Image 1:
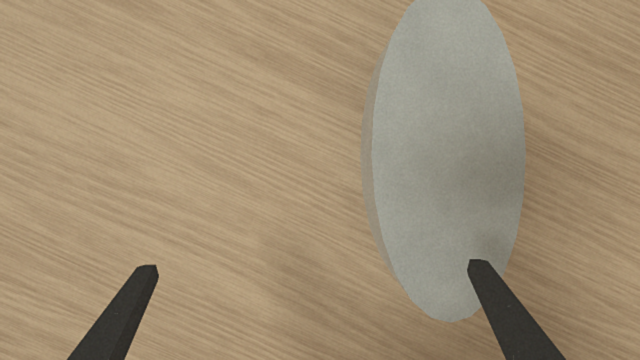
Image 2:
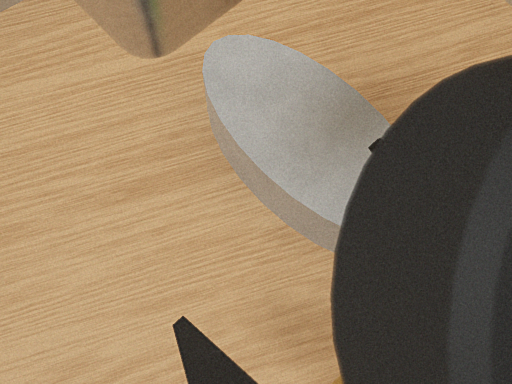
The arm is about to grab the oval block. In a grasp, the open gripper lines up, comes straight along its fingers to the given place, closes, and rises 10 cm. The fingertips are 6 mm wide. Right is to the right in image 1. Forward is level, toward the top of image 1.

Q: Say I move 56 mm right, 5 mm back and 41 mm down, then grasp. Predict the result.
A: It slips out of the fingers as they lift.

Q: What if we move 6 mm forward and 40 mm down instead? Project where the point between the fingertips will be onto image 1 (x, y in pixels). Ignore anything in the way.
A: (313, 227)

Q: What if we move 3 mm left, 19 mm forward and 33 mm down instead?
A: (305, 196)
